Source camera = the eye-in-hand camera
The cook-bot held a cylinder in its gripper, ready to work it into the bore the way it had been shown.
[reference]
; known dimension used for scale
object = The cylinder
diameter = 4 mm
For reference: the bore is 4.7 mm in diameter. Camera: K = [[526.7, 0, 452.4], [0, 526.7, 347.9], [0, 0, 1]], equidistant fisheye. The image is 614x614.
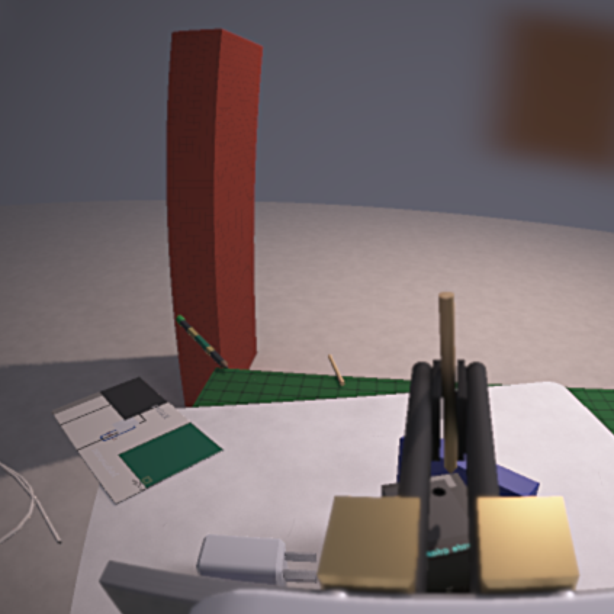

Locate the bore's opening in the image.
(439, 491)
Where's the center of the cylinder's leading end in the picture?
(450, 471)
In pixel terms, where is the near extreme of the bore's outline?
(438, 496)
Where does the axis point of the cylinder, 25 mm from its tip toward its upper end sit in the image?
(449, 405)
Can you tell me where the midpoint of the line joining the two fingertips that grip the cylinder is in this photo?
(448, 390)
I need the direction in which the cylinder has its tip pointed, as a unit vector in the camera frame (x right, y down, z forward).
[0.02, 0.87, 0.50]
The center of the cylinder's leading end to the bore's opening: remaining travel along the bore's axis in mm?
10.7 mm
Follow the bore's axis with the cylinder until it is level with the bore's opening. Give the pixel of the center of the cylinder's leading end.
(447, 497)
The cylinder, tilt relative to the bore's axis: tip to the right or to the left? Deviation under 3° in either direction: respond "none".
Right
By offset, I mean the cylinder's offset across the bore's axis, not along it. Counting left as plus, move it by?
2.8 mm
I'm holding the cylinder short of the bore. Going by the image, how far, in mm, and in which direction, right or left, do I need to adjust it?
2.8 mm, left
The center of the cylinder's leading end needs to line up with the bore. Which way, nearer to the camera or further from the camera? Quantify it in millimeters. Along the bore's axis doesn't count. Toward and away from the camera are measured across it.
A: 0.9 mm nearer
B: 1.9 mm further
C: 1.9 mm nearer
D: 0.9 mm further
B
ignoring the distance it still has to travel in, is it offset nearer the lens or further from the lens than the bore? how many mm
nearer the lens, 1.9 mm
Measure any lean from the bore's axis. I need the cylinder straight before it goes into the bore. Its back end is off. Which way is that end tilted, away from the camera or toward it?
Toward the camera.
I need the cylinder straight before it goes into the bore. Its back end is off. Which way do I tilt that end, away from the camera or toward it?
Away from the camera.
